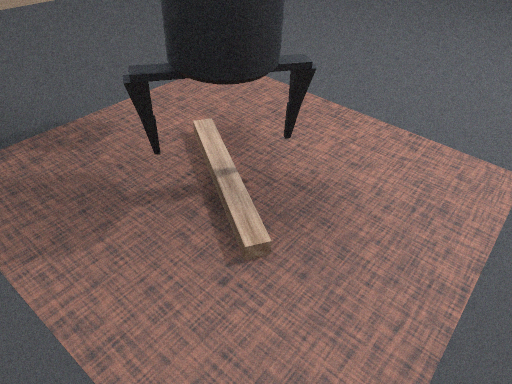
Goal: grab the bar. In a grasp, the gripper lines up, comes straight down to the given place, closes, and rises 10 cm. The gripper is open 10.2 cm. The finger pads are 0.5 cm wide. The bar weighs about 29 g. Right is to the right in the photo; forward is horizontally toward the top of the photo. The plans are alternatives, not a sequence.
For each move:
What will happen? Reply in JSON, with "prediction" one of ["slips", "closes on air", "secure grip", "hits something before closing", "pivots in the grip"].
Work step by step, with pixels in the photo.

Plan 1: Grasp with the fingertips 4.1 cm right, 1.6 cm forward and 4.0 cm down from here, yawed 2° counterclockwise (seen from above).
Open fingertips: (217, 183) and (322, 164)
Their height above the table: 0.0 cm
Way in: a finger hits the bar at (216, 168).
Answer: {"prediction": "hits something before closing"}

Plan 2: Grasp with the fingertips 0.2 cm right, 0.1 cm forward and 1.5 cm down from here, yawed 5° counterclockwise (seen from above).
Open fingertips: (166, 170) and (283, 148)
Their height above the table: 2.4 cm
Way in: clear.
Between the pads: nothing. They close 1.0 cm short of it.
Answer: {"prediction": "closes on air"}

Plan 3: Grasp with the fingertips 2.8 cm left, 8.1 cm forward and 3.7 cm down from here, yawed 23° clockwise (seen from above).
Open fingertips: (154, 125) and (251, 135)
Their height above the table: 0.3 cm
Way in: clear.
The fingers overlap it by 1.1 cm from their tips.
They meet a corner or a slope.
That's too steep for friction to hold.
Answer: {"prediction": "slips"}

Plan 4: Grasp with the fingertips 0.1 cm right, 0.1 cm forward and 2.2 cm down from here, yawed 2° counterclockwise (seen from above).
Open fingertips: (164, 175) and (281, 156)
Their height above the table: 1.8 cm
Way in: clear.
Between the pads: nothing. They close 0.4 cm short of it.
Answer: {"prediction": "closes on air"}
